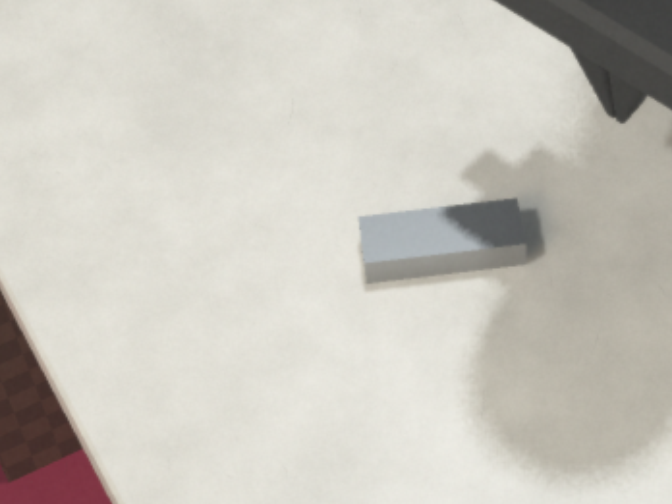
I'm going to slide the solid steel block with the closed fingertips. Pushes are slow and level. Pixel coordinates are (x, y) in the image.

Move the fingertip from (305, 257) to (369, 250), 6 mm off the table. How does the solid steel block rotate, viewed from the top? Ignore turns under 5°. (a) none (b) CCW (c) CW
a

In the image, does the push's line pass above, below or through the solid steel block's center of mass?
Through it

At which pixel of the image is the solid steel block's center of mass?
(442, 240)

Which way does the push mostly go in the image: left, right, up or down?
right
